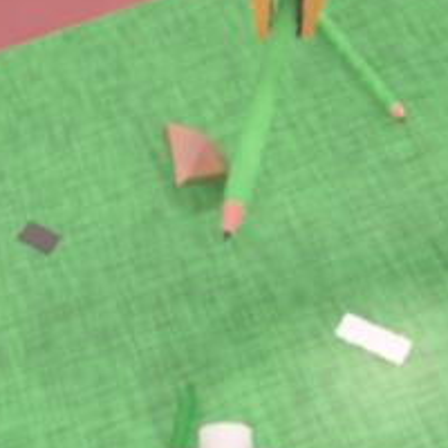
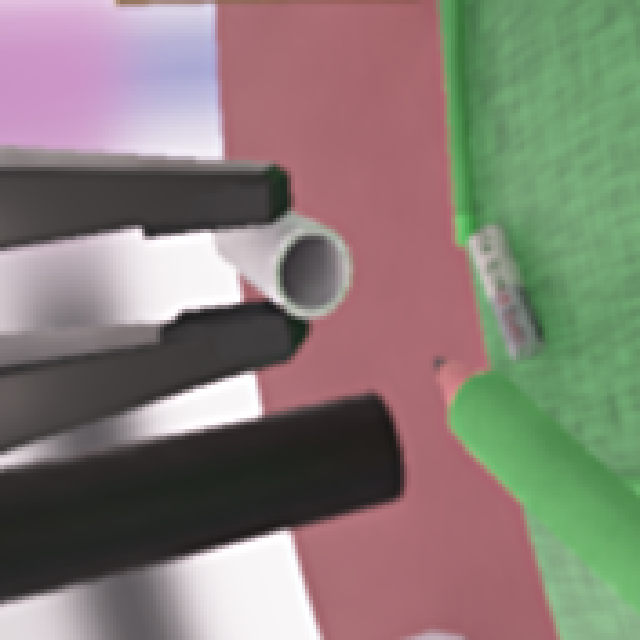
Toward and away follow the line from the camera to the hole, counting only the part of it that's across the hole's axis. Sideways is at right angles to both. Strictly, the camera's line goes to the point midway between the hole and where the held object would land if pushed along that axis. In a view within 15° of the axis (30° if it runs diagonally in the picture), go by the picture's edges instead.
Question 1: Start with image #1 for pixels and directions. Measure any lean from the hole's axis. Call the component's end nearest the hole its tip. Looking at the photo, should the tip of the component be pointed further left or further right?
It should be pointed further right.

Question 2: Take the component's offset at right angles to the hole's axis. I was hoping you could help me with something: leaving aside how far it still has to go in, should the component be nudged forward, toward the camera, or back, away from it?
back

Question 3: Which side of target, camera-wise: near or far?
Near.
